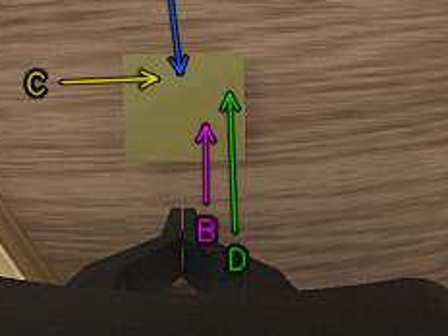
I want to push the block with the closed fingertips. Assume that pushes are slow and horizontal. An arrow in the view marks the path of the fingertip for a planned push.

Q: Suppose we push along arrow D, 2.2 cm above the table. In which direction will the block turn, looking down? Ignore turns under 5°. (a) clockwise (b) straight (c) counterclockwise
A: c
